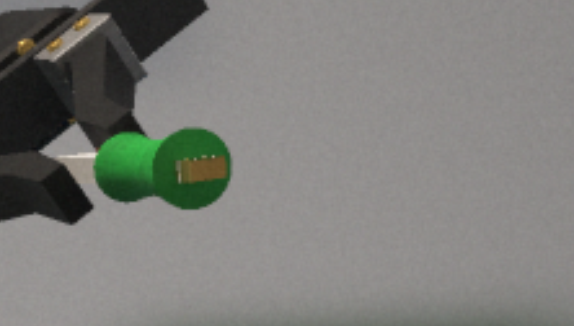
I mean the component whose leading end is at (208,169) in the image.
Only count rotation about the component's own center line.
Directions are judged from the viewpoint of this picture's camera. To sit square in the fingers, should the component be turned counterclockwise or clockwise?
counterclockwise
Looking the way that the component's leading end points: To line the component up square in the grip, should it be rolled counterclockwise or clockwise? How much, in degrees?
clockwise, 31°
